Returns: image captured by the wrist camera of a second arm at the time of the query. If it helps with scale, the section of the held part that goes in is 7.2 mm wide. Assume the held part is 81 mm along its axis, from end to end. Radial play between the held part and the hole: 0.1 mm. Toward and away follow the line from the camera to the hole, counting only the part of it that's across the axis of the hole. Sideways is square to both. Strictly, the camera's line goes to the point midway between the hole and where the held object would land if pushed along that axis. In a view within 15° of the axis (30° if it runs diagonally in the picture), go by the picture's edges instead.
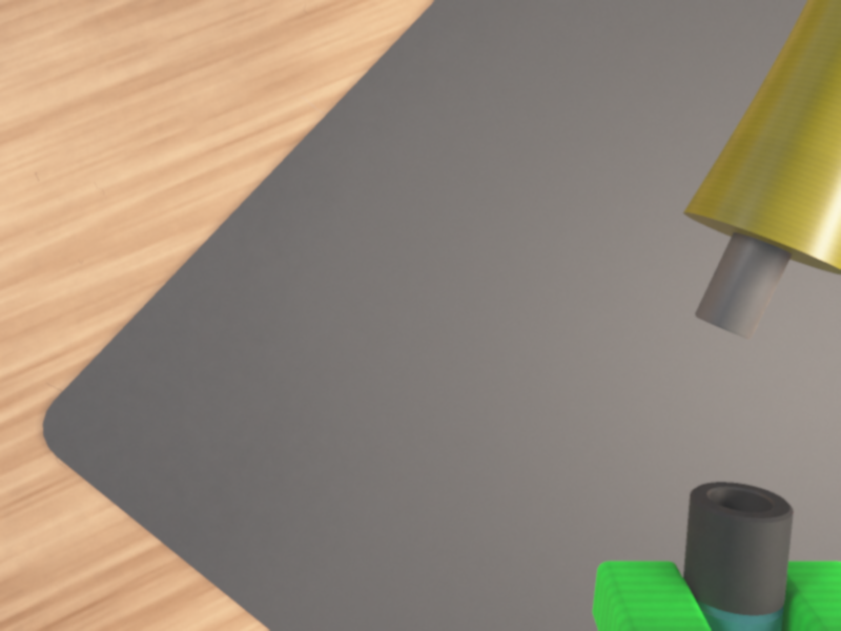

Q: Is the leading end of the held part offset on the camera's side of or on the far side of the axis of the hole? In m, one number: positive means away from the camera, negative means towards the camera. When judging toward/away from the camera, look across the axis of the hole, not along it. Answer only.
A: 0.0008
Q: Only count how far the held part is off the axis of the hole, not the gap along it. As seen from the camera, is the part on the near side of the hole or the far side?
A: far
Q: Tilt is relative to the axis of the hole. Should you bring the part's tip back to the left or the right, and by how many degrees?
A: The right, 20°
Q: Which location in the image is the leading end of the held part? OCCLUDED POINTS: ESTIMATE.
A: (721, 327)
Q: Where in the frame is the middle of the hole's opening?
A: (740, 498)
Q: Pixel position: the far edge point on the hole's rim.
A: (741, 488)
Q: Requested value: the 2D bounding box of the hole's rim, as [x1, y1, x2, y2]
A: [709, 487, 772, 511]
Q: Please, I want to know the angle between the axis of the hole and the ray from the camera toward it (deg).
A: 69°
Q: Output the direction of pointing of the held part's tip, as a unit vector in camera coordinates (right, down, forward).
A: [-0.37, 0.91, 0.17]
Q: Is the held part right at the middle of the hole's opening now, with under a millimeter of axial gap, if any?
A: no
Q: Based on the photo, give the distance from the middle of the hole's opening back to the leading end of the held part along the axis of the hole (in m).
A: 0.0214 m
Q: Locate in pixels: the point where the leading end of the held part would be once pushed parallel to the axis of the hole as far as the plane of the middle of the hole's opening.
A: (708, 491)
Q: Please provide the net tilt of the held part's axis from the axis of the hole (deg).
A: 21°
